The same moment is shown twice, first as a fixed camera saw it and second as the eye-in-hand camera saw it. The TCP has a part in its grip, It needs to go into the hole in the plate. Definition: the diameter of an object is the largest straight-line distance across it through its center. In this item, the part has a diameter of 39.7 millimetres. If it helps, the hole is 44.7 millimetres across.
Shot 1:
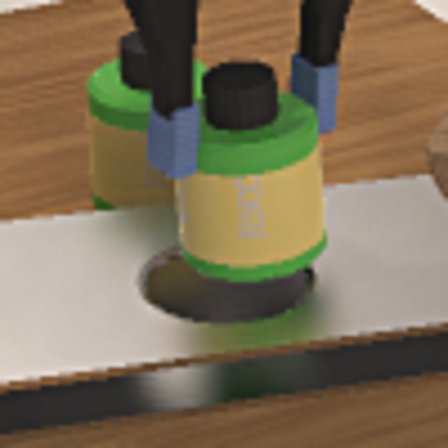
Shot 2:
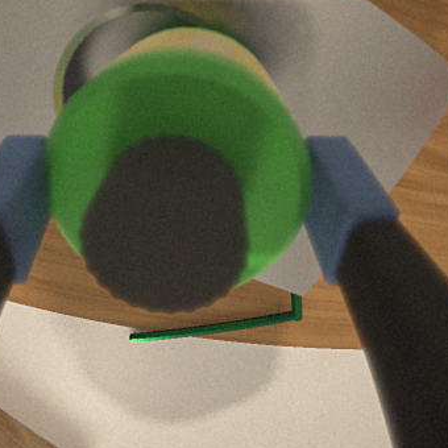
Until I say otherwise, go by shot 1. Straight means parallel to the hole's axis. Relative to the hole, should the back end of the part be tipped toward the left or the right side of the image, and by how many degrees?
Toward the right side, 4 degrees

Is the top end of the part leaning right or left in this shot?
Left.

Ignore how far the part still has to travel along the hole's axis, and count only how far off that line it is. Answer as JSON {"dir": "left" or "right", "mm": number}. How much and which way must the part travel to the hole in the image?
{"dir": "left", "mm": 8}

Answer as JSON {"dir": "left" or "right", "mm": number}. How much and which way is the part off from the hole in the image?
{"dir": "right", "mm": 8}

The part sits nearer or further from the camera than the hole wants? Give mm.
Further, 6 mm.

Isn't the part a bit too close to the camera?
No

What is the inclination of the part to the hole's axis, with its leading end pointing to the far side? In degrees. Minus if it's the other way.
-1
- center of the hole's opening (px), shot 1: x=226, y=278
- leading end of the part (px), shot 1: x=255, y=251
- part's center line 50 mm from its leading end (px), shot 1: x=239, y=86
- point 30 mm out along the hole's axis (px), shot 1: x=225, y=182
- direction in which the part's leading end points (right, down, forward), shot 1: [0.02, 0.89, 0.46]
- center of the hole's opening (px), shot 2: x=148, y=103
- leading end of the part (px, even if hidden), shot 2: x=189, y=112
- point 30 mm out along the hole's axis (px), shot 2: x=131, y=159
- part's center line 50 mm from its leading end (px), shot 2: x=165, y=235
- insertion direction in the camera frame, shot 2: [0.05, -0.45, 0.89]
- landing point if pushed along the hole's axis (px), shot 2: x=189, y=104
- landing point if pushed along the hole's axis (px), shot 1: x=255, y=267

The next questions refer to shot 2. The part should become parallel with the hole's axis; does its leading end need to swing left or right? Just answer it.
left

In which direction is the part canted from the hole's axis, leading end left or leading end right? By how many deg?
right, 3°
